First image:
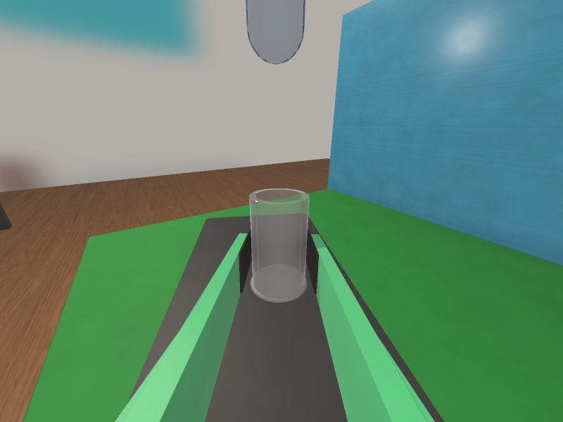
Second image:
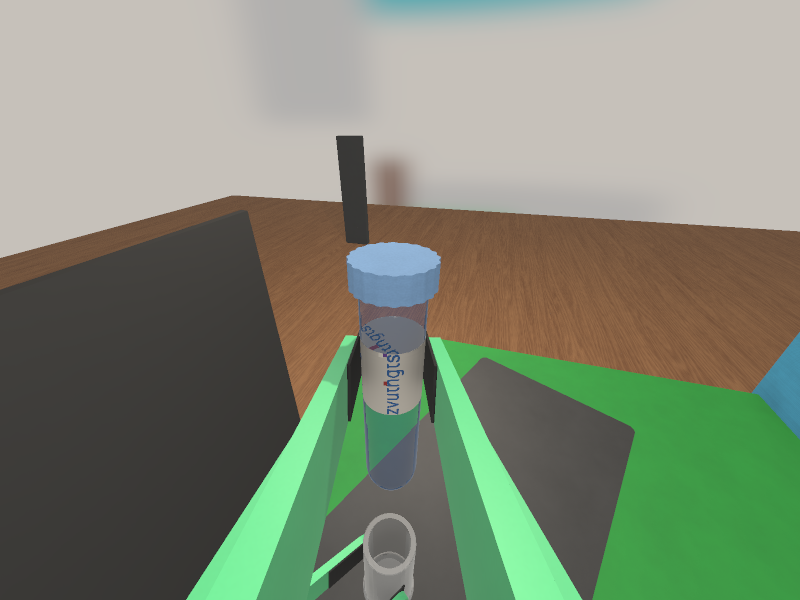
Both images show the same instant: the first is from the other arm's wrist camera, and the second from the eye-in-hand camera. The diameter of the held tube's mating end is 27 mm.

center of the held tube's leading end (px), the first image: (275, 62)
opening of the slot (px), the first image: (279, 195)
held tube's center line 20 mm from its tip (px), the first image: (275, 11)
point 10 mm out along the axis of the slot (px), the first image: (279, 178)
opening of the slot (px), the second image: (389, 541)
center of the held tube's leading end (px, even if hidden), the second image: (391, 475)
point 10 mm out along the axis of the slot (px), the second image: (389, 533)
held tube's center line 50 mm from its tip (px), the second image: (391, 413)
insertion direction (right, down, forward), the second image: [-0.03, 0.88, 0.48]
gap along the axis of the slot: 67 mm
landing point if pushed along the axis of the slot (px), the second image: (389, 536)
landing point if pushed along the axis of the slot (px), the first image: (275, 194)
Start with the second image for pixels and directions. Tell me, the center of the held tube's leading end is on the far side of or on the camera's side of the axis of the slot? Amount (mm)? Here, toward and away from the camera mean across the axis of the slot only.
far side, 3 mm
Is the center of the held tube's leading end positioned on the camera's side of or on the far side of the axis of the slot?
far side
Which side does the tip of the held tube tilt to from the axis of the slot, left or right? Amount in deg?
0°
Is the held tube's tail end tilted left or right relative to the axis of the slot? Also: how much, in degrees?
0°
